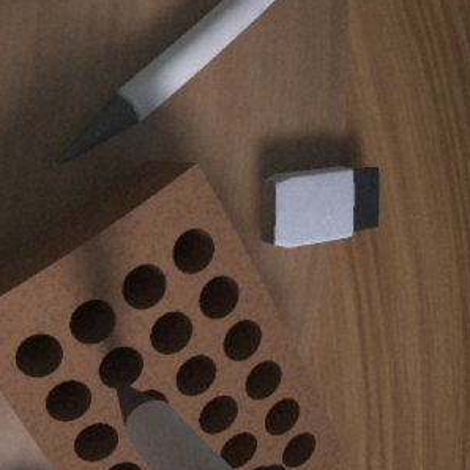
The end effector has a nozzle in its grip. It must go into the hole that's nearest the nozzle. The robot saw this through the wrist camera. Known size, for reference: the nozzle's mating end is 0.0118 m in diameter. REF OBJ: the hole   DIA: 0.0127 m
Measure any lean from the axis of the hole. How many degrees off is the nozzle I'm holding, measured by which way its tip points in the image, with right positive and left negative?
2.1°

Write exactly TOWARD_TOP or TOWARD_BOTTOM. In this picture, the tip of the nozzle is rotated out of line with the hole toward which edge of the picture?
TOWARD_BOTTOM

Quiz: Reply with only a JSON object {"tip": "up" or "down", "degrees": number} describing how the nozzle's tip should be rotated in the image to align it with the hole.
{"tip": "up", "degrees": 2.2}

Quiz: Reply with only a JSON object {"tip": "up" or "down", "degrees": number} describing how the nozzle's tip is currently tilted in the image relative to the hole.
{"tip": "down", "degrees": 2.2}

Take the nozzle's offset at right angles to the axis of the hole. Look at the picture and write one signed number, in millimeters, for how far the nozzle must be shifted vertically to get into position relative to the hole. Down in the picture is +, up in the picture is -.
-5.2 mm
